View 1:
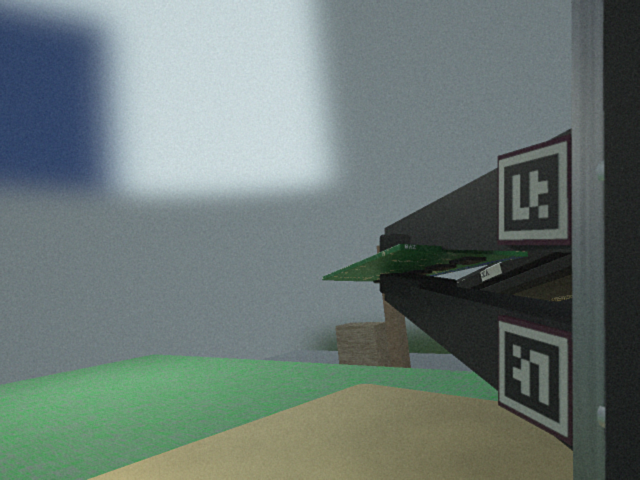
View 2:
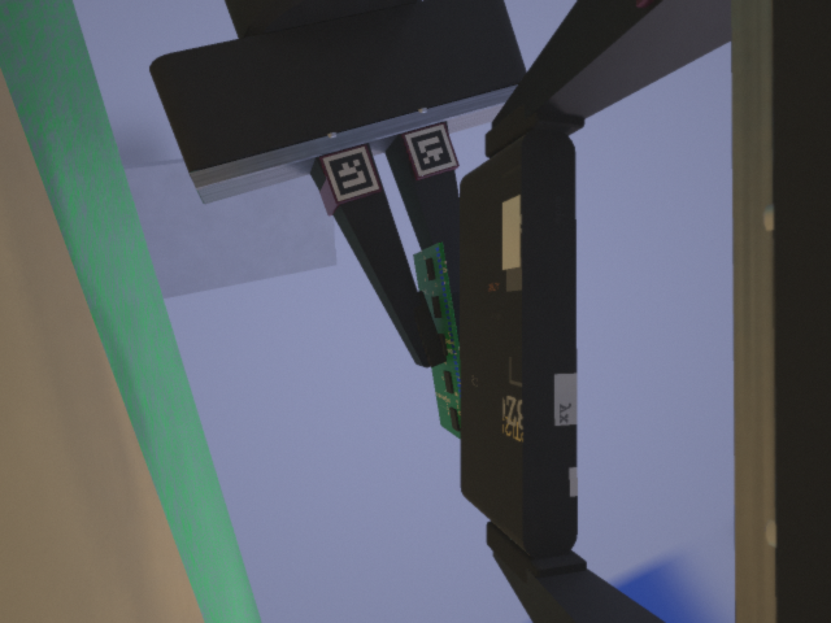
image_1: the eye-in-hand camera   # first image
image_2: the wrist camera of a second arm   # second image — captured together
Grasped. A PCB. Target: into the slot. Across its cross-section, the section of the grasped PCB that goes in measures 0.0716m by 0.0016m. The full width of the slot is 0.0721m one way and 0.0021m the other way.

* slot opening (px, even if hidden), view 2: [477, 324]

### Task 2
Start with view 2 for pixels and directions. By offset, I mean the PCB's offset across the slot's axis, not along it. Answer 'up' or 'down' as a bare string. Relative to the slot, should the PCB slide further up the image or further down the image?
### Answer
up
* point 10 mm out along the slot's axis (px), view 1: [498, 269]
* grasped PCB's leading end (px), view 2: [457, 345]

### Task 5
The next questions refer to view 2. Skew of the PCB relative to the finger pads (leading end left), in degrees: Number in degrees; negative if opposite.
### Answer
2.5
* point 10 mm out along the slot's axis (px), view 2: [465, 324]
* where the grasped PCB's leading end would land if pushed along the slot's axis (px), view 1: [507, 269]
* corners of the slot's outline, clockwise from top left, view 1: [464, 290], [613, 228], [616, 235], [465, 295]
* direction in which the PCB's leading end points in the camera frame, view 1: [0.97, 0.05, 0.25]

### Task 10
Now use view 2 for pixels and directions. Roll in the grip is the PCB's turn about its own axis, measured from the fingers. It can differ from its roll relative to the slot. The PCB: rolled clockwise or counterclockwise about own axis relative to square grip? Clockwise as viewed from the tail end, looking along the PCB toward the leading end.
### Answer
counterclockwise

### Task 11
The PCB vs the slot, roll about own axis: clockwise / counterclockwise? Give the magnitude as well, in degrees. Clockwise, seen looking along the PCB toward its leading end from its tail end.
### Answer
clockwise, 9.3 degrees
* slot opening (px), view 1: [523, 269]
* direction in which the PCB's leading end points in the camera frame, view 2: [0.24, -0.01, -0.97]
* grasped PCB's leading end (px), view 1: [452, 270]
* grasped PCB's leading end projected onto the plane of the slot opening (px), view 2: [484, 349]
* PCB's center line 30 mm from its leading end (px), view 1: [372, 267]
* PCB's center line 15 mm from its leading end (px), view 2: [444, 343]

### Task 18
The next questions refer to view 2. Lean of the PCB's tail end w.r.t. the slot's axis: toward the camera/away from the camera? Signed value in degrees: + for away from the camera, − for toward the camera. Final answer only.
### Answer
2.6

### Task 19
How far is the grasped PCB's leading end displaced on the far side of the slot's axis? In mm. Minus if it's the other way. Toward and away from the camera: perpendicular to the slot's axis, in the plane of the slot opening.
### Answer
2.9

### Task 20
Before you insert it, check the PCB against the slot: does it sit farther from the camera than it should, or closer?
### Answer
Farther

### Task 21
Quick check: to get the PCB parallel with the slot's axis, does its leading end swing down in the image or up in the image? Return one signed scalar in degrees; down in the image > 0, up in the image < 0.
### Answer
-0.3

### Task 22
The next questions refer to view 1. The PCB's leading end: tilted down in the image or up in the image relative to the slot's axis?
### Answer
down

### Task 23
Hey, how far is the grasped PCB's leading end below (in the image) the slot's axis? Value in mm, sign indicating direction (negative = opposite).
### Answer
0.0
